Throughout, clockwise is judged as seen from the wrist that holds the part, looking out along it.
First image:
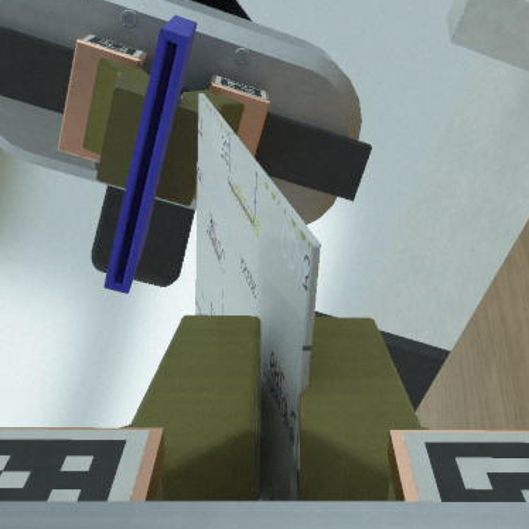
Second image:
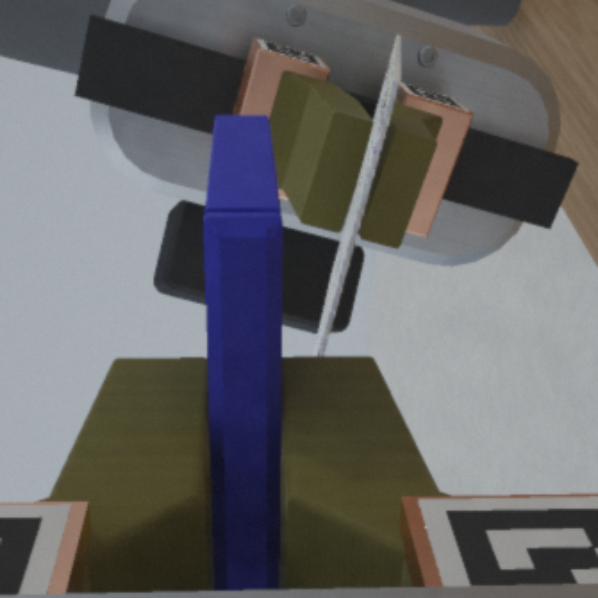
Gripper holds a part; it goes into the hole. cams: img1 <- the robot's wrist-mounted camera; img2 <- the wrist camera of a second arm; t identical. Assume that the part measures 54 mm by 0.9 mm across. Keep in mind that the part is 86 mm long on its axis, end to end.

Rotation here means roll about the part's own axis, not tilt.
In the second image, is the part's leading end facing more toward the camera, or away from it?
toward

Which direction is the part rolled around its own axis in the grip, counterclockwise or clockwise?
clockwise
